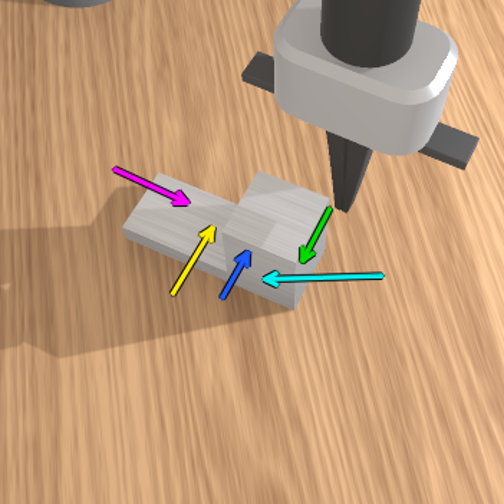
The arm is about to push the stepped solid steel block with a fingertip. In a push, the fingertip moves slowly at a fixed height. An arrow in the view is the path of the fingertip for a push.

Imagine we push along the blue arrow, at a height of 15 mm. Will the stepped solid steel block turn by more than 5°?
No.
